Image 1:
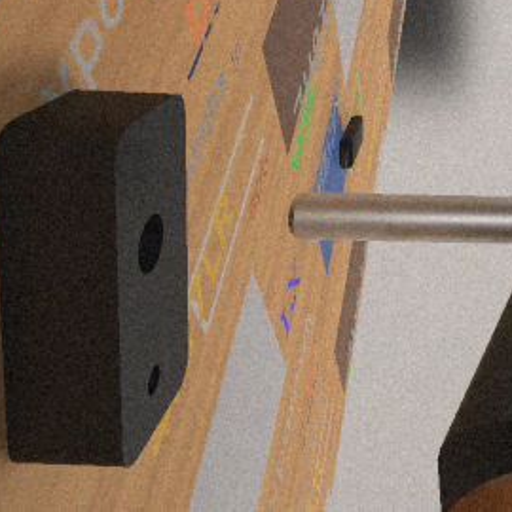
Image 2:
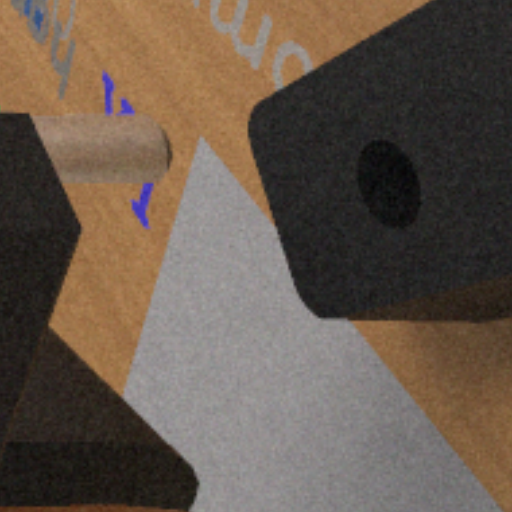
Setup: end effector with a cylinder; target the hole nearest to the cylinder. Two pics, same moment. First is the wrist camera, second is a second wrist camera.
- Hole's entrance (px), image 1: (151, 243)
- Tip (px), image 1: (292, 215)
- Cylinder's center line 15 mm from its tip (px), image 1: (396, 217)
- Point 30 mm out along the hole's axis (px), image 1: (367, 252)
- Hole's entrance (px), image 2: (387, 183)
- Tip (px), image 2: (159, 147)
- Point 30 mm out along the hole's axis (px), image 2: (64, 177)
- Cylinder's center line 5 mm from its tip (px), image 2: (108, 148)
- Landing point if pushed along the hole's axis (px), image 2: (351, 151)
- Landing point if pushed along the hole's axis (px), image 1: (162, 210)

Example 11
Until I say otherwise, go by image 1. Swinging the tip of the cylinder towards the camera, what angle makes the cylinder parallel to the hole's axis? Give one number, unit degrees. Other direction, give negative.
2

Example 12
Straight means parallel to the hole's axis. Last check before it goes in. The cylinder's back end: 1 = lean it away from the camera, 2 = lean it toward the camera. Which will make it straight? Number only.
1

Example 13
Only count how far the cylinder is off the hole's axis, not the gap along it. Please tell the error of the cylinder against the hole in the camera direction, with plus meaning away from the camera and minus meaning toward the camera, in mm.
+2.2 mm

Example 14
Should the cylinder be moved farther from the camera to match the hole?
No

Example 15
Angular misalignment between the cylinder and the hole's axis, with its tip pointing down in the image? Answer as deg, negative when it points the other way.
1

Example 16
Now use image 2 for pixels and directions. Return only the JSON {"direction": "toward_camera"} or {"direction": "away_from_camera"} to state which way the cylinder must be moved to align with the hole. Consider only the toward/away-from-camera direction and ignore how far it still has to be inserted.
{"direction": "toward_camera"}
